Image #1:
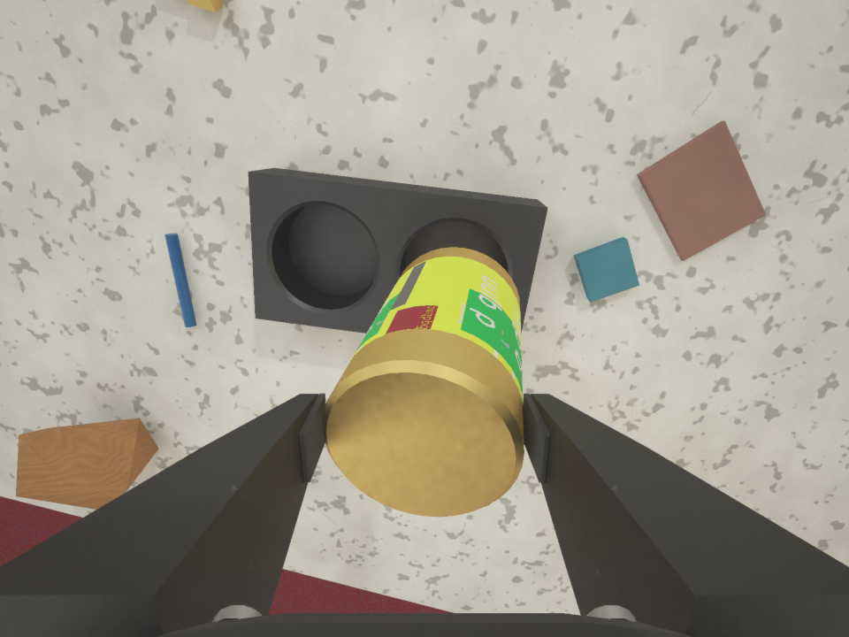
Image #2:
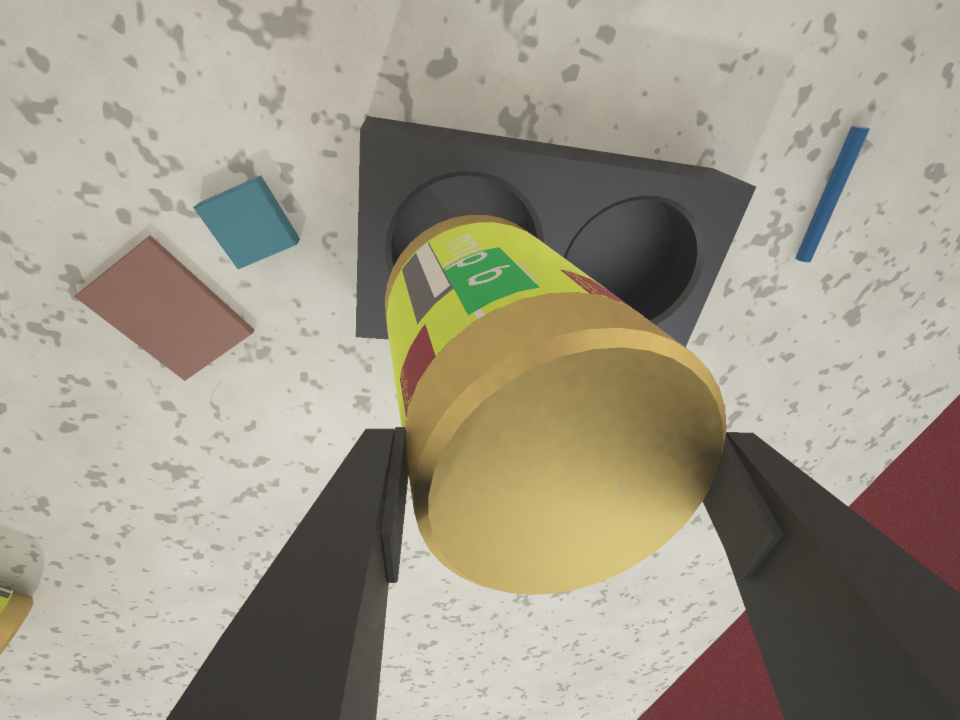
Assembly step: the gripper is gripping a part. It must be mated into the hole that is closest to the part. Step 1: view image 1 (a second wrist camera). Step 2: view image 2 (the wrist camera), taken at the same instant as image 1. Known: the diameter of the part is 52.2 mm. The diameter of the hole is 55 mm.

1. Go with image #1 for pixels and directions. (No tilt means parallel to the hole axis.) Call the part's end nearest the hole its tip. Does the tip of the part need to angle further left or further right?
Further left
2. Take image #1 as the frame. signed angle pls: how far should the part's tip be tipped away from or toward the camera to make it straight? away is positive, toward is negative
+6°
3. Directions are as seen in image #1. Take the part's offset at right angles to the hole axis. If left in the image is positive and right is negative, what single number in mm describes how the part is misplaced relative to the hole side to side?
-2.1 mm
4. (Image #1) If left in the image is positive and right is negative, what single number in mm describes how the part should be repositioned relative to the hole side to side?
+2.1 mm
